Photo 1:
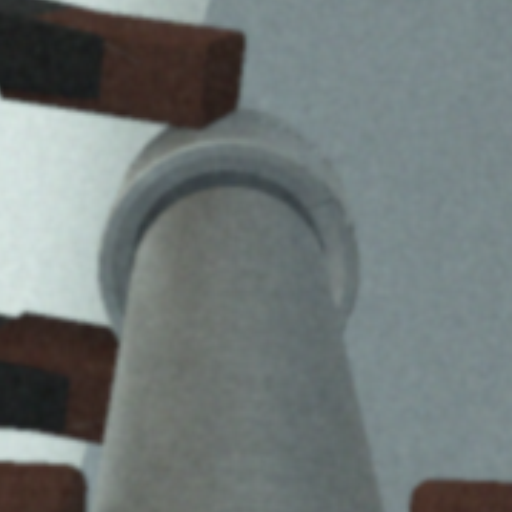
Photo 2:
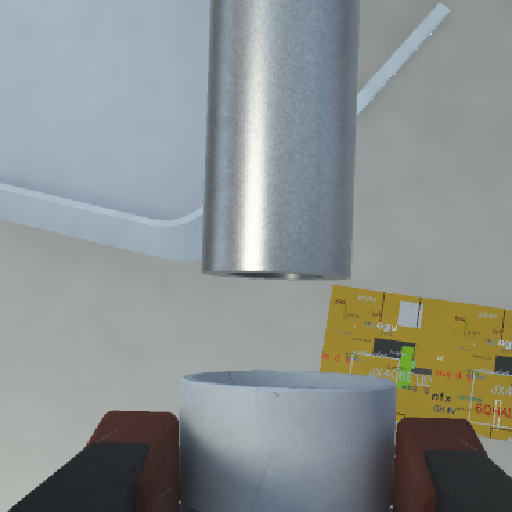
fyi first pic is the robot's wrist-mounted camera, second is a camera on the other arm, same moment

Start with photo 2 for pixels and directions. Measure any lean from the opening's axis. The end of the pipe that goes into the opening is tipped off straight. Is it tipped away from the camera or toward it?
toward
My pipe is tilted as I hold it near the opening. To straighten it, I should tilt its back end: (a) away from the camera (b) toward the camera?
b
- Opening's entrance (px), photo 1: [227, 271]
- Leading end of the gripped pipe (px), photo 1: [229, 283]
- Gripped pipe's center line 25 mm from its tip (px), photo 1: [231, 351]
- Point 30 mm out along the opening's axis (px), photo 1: [220, 343]
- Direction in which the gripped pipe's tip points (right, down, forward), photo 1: [0.01, -0.24, 0.97]
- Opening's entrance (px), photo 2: [288, 378]
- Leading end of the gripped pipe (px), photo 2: [276, 275]
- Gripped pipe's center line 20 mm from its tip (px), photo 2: [281, 124]
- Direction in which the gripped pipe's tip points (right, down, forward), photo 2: [-0.03, 1.00, 0.00]
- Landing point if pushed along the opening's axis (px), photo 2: [274, 378]
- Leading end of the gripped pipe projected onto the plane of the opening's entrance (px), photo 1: [232, 254]
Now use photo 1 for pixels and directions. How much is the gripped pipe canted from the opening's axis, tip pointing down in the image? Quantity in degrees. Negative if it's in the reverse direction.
-1
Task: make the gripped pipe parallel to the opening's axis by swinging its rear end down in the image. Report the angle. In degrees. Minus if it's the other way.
-1
